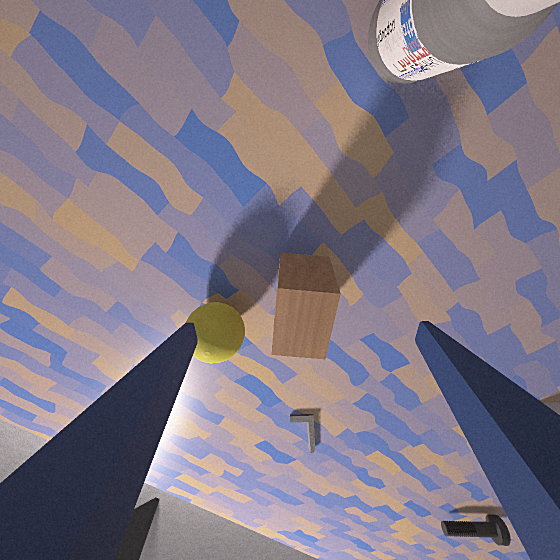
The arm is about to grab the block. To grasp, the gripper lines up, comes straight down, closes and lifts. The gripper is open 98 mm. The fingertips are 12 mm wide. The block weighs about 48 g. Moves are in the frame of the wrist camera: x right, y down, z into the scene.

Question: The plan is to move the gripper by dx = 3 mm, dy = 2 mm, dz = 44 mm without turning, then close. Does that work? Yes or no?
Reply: Yes

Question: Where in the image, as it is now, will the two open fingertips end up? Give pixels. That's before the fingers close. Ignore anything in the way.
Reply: [222, 320] and [385, 319]

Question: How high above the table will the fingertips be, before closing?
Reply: 41 mm
